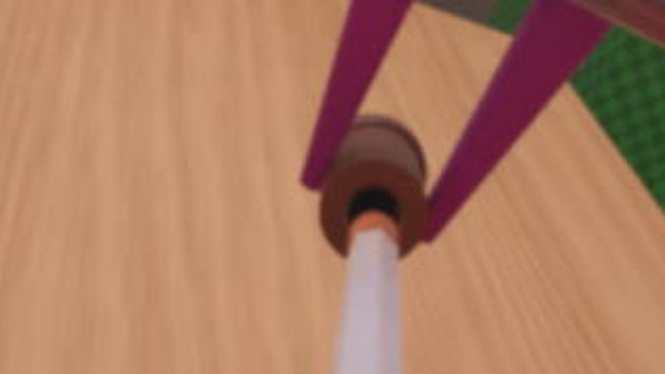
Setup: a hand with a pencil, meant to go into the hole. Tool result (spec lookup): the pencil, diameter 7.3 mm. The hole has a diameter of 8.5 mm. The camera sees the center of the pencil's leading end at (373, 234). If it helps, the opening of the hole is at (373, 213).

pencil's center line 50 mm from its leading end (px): (368, 327)
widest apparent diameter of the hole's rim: 53 px
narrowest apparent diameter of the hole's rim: 51 px
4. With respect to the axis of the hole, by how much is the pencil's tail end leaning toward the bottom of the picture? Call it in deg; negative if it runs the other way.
-3
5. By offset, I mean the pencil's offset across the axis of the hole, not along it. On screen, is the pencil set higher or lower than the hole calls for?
lower
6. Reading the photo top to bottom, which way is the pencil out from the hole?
Toward the bottom
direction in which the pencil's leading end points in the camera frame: [0.04, -0.22, 0.97]
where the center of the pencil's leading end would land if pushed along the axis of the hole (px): (373, 225)
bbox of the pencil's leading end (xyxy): [356, 217, 391, 251]
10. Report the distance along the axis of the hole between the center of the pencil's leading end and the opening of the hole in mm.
Unclear when looking along the axis: probably 0 to 17 mm. A side view would help.
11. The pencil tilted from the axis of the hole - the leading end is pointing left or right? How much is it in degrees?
right, 1°
